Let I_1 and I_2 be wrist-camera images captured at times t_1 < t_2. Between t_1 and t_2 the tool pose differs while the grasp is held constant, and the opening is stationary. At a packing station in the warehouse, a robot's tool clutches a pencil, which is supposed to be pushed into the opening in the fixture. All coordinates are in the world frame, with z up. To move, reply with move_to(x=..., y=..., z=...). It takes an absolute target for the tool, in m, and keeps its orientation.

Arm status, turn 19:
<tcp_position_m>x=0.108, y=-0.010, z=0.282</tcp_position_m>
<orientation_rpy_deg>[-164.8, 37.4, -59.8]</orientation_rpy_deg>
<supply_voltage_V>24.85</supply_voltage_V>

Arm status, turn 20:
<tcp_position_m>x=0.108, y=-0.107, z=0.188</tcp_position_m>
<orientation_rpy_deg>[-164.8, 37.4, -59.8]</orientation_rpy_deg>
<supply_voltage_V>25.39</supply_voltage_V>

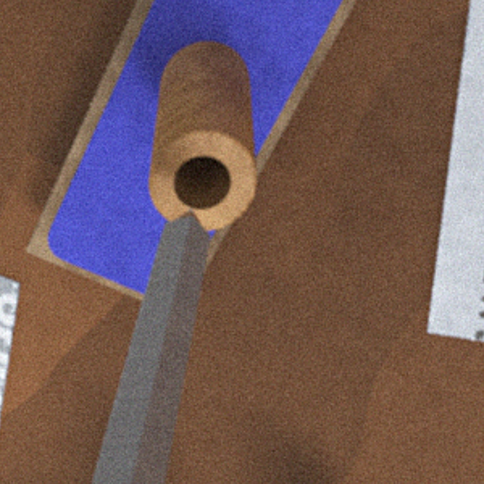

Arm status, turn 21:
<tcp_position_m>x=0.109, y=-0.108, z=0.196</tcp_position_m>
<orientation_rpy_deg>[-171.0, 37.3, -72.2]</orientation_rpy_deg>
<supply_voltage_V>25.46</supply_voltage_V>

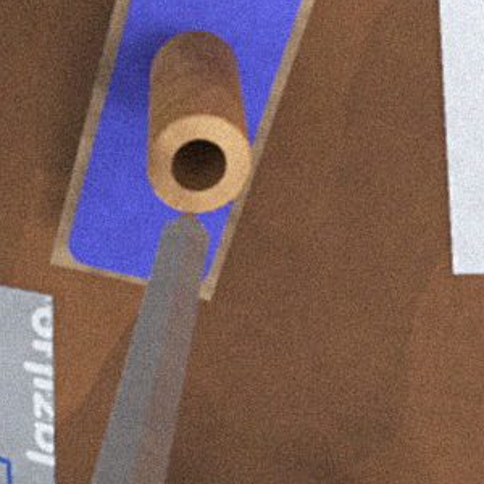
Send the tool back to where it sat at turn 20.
move_to(x=0.108, y=-0.107, z=0.188)
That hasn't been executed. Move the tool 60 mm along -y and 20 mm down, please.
move_to(x=0.109, y=-0.168, z=0.176)
